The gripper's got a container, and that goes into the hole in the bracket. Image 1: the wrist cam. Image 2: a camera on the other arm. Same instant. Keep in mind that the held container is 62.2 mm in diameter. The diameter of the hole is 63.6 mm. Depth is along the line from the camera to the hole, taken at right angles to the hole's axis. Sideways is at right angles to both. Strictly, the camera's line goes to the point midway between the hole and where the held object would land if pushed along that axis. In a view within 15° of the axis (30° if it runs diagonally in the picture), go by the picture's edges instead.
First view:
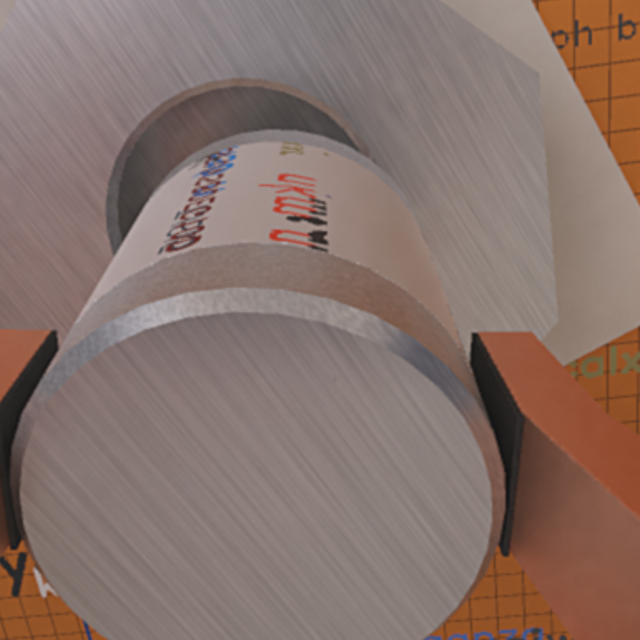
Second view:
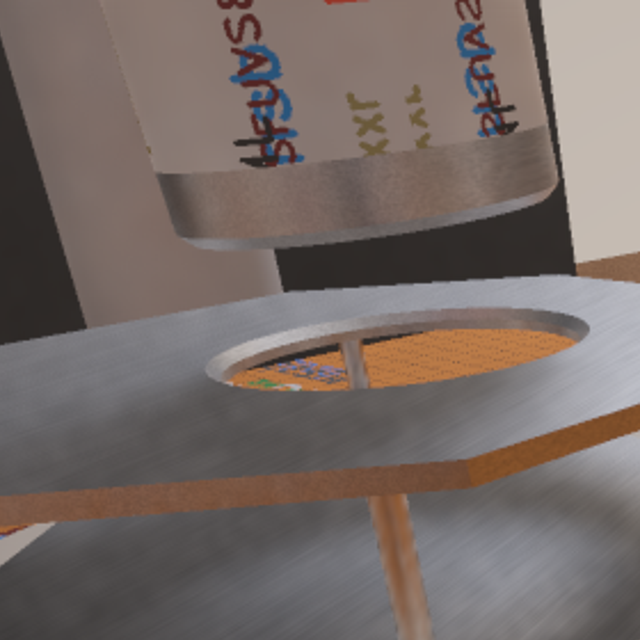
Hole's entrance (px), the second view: (405, 343)
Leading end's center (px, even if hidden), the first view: (278, 271)
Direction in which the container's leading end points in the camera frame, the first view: [0.05, -0.40, 0.91]
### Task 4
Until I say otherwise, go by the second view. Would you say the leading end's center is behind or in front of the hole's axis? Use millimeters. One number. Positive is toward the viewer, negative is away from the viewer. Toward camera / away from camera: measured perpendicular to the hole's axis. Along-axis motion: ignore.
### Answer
9
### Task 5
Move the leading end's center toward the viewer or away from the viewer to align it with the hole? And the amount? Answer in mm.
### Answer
Away, 9 mm
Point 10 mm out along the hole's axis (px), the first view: (242, 234)
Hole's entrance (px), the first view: (245, 221)
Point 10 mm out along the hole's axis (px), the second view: (394, 288)
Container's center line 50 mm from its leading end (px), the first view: (265, 400)
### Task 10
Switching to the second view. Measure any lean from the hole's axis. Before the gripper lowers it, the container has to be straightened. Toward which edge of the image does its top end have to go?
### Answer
Right
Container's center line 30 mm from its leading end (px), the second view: (328, 22)
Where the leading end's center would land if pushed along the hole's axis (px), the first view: (280, 236)
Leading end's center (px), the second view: (377, 215)
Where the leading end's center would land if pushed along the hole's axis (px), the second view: (404, 354)
